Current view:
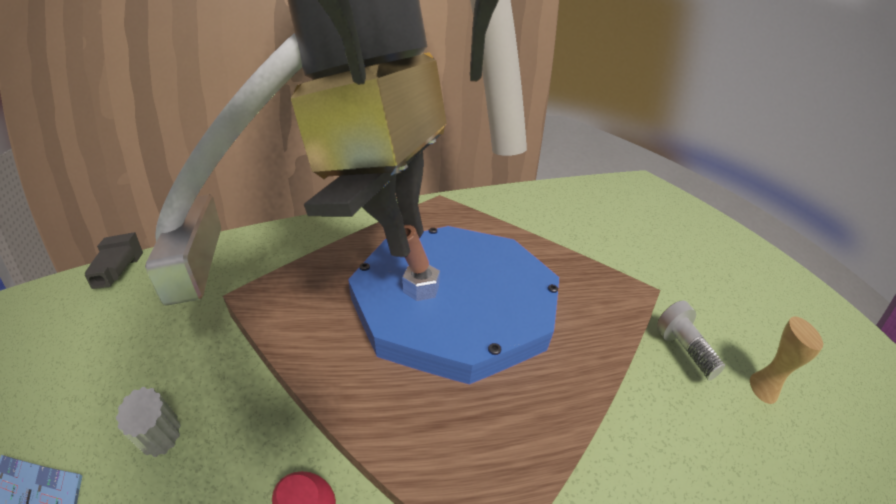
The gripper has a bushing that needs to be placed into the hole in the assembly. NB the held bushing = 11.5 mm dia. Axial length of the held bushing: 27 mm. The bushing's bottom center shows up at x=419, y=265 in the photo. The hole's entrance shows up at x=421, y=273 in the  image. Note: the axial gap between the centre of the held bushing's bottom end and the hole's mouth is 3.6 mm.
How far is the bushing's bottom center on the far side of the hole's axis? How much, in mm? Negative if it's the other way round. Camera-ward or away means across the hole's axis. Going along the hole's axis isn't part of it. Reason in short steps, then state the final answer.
Bottom at x=419, y=265, hole at x=421, y=273
Gap along the axis ≈ 3.6 mm
Pushed straight in, it lands at x=419, y=270
Its miss has a component of 3.1 px further from the camera
Scale that way ≈ 1.04 px/mm
Offset = 3.1 / 1.04 = 3.0 mm
Answer: 3.0
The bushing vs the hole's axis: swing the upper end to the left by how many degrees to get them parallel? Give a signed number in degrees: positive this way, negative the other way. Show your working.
Bottom at x=419, y=265
20 mm back along its center line: x=409, y=242
If it were straight, that would be at x=419, y=234
The difference has a component of 10.6 px to the left
At about 1.88 px/mm, that's 10.6 / 1.88 = 5.6 mm
Its upper end leans asin(5.6 / 20) = 16° that way, so its bottom points to the right
Answer: -16
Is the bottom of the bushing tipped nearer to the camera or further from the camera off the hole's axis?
further
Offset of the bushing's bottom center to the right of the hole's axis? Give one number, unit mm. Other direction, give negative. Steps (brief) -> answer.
Bottom at x=419, y=265, hole at x=421, y=273
Gap along the axis ≈ 3.6 mm
Pushed straight in, it lands at x=419, y=270
Its miss has a component of 2.1 px to the left
Scale that way ≈ 1.75 px/mm
Offset = 2.1 / 1.75 = 1.2 mm
Answer: -1.2
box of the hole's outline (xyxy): [410, 267, 432, 279]
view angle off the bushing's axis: 41°
